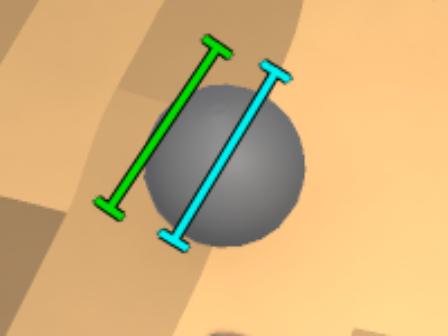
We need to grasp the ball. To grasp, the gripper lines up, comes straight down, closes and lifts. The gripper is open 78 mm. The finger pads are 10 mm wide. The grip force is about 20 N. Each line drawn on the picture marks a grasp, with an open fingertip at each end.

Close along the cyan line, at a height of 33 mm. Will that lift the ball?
Yes
